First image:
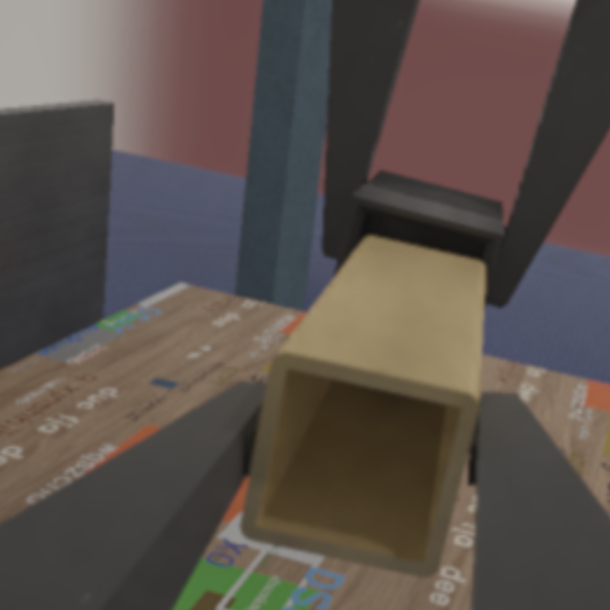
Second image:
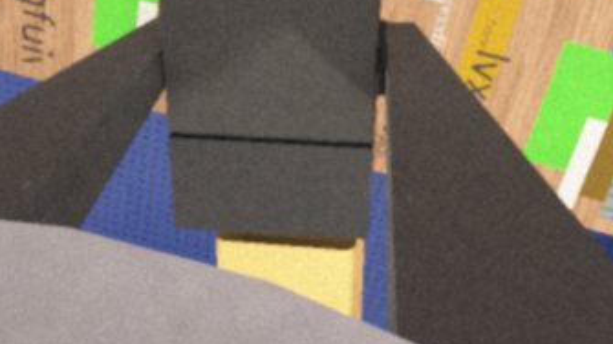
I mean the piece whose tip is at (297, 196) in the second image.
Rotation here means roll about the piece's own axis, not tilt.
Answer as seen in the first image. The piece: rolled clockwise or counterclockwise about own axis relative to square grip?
Clockwise
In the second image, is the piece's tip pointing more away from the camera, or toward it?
Toward
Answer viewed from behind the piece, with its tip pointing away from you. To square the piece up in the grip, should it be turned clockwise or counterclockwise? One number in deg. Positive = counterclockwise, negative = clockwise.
11
